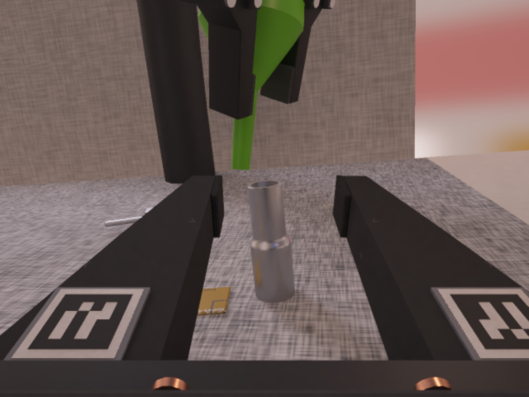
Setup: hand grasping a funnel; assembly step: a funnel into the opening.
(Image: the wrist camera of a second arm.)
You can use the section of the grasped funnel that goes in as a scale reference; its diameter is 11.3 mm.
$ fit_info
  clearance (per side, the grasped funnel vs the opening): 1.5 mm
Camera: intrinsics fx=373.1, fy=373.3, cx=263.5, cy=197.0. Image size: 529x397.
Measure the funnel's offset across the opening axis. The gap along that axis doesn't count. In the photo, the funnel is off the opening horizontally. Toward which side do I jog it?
The right side

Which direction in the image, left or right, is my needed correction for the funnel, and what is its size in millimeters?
Right, 11.3 mm

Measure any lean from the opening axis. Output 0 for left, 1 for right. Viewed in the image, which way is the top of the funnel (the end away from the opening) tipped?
1

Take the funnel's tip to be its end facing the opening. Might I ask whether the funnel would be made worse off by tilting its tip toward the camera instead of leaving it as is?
Yes

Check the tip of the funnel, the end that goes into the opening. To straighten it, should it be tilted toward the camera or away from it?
Away from it

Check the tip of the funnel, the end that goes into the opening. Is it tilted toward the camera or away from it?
Toward the camera
